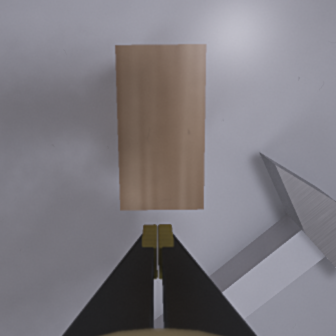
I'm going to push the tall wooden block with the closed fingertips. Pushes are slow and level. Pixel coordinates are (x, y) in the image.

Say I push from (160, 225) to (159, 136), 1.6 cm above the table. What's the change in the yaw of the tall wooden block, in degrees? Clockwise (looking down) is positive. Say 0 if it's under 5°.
0
